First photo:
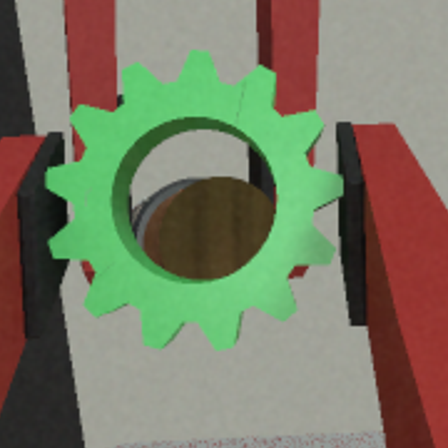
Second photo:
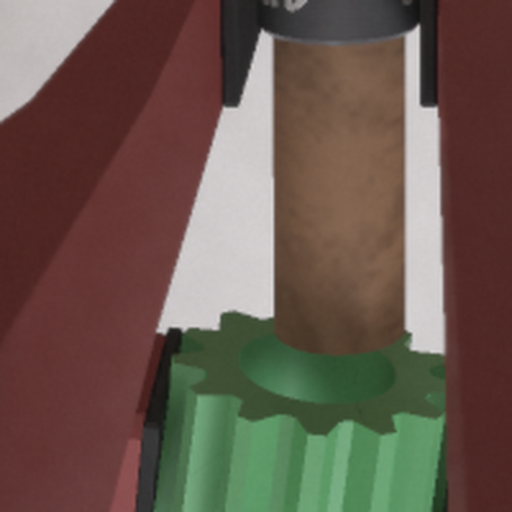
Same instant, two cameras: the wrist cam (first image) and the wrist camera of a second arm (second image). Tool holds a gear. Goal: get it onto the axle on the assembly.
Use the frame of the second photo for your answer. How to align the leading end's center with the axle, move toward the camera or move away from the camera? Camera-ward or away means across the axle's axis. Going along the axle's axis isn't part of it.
away
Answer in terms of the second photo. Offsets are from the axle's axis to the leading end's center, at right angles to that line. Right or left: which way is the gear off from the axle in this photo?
It's off to the left.
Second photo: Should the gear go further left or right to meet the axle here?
right
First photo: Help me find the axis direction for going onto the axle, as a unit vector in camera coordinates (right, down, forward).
[-0.16, 0.17, 0.97]
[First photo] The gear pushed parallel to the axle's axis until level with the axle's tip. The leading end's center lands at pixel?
[200, 205]
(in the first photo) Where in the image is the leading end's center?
[202, 204]
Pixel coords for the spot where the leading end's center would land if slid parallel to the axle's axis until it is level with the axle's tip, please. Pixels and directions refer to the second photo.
[317, 342]
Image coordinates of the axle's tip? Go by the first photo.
[221, 238]
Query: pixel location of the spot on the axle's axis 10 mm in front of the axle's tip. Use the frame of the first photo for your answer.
[231, 236]
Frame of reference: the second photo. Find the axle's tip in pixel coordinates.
[340, 327]
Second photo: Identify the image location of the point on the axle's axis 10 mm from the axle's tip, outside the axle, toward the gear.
[340, 427]
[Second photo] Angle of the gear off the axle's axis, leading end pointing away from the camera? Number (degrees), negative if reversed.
-1
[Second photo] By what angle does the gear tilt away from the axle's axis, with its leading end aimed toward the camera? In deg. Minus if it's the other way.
1
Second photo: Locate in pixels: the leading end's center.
[317, 366]
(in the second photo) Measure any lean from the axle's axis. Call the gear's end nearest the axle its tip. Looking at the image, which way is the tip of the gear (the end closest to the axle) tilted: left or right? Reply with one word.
right
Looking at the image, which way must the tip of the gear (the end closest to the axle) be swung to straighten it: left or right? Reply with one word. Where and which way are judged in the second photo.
left
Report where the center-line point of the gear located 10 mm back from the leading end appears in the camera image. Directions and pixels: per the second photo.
[303, 466]
